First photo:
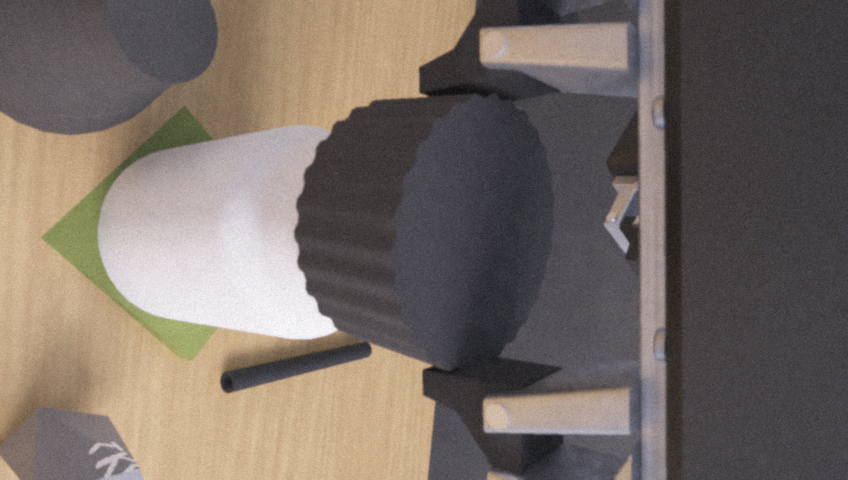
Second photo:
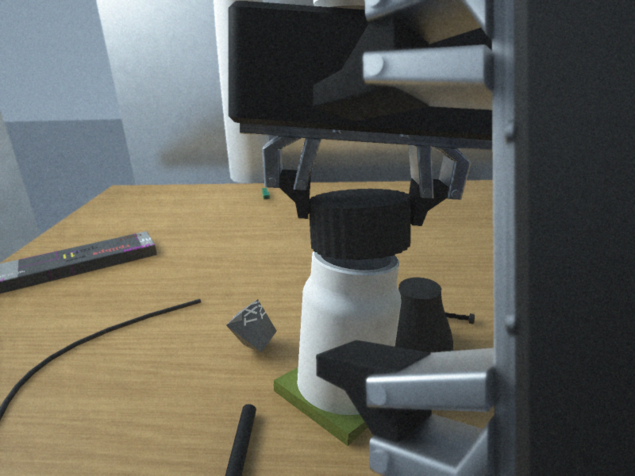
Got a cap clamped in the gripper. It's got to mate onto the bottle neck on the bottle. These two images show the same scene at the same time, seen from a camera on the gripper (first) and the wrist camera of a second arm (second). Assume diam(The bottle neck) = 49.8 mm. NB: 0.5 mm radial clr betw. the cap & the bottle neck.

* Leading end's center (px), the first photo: (393, 221)
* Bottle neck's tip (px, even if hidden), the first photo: (379, 231)
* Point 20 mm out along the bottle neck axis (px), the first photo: (445, 230)
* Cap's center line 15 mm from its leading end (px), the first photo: (442, 229)
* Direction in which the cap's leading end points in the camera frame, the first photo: [-0.76, -0.12, 0.64]
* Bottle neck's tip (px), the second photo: (355, 255)
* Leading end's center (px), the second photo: (360, 244)
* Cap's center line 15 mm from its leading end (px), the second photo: (359, 218)
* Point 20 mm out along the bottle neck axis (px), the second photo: (359, 222)
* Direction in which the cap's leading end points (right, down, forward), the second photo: [0.06, 0.96, 0.27]
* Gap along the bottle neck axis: 6 mm
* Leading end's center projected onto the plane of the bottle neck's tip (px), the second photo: (359, 254)
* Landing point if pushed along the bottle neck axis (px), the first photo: (372, 222)

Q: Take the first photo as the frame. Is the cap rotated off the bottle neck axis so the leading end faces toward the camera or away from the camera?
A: Away

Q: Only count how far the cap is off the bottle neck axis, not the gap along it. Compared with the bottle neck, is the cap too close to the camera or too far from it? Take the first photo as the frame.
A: Too close

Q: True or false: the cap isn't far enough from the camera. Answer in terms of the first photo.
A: True

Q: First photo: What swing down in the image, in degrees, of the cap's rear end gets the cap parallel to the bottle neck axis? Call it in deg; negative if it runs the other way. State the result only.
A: -7.1

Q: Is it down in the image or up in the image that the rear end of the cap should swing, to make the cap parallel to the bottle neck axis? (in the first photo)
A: Up

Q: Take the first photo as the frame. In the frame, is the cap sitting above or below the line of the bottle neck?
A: Above

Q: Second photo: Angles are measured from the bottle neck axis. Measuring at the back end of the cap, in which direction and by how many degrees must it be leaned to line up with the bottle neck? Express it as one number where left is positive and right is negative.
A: -7.5°
